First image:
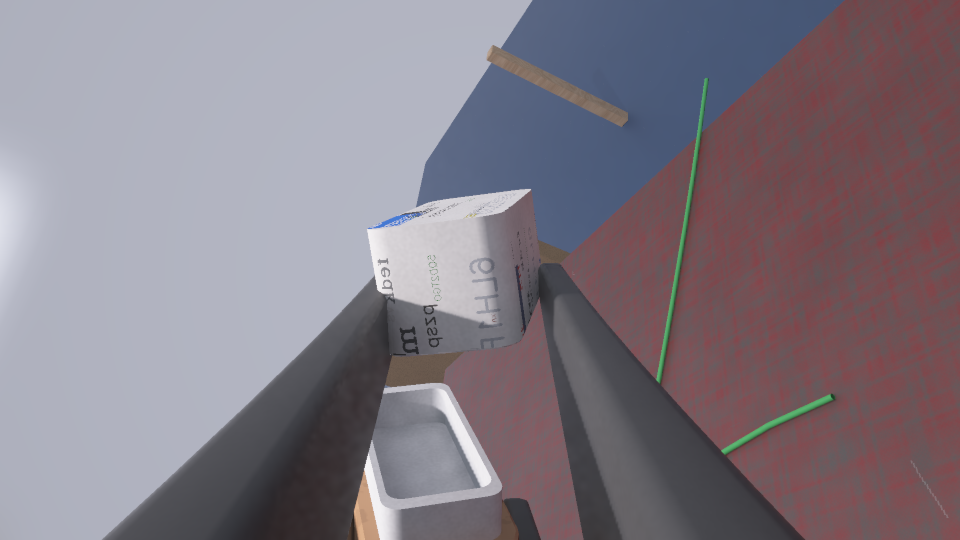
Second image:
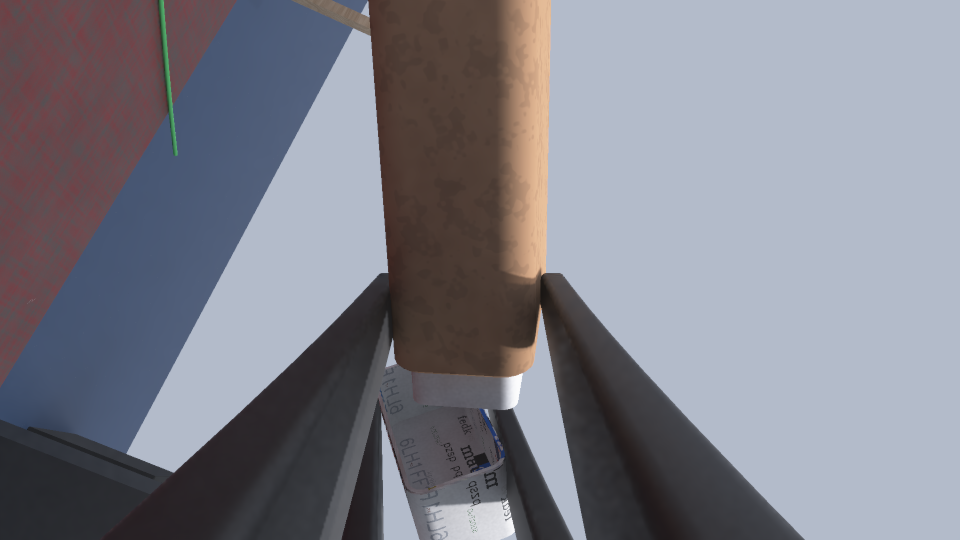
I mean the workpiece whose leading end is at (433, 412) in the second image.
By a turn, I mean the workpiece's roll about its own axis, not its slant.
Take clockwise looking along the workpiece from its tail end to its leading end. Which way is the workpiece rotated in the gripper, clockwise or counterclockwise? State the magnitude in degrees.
10.0° clockwise
